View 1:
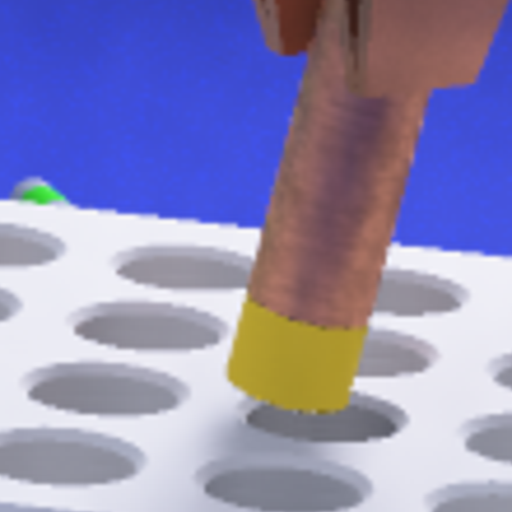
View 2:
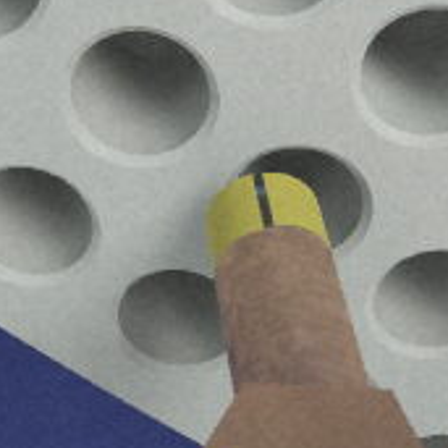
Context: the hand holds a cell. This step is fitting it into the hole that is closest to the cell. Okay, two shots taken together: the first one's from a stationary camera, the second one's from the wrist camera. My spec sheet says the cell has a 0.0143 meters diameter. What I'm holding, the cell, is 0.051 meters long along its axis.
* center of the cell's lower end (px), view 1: [285, 390]
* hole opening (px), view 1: [322, 414]
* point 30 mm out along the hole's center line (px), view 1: [342, 156]
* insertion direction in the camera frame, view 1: [-0.08, 0.98, 0.16]
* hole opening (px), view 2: [296, 210]
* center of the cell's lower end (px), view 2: [262, 215]
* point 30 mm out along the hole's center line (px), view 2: [301, 371]
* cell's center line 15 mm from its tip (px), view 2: [280, 299]
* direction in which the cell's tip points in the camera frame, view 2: [-0.22, -0.57, 0.79]
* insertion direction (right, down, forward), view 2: [-0.08, -0.50, 0.86]
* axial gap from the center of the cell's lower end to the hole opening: 3 mm
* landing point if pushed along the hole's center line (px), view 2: [262, 202]
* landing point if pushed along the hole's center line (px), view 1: [283, 415]

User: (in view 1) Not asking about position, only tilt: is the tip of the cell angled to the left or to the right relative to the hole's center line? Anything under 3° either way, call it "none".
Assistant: left

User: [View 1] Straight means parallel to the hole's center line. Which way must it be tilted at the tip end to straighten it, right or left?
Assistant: right

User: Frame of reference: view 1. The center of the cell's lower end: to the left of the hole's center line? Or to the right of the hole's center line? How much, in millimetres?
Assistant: 4 mm left

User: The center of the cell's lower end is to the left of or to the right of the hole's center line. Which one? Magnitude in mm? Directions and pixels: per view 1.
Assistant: 4 mm left

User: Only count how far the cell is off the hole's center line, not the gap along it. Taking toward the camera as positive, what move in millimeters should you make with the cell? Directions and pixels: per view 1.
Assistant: -1 mm

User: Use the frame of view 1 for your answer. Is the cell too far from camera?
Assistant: No

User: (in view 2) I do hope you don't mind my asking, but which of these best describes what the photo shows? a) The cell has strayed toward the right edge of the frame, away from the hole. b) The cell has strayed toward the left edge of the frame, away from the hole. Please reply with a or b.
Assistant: b

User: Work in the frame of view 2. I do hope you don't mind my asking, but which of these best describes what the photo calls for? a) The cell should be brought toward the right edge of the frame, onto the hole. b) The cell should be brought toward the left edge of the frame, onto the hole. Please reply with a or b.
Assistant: a

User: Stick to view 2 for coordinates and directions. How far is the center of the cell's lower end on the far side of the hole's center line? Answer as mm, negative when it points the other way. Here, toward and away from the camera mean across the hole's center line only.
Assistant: -1

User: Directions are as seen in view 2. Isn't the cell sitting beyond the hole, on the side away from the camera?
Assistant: No
